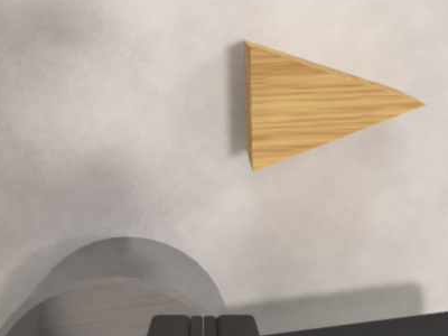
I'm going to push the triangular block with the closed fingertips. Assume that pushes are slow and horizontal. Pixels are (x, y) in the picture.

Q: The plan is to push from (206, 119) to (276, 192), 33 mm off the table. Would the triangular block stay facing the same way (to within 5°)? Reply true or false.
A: false
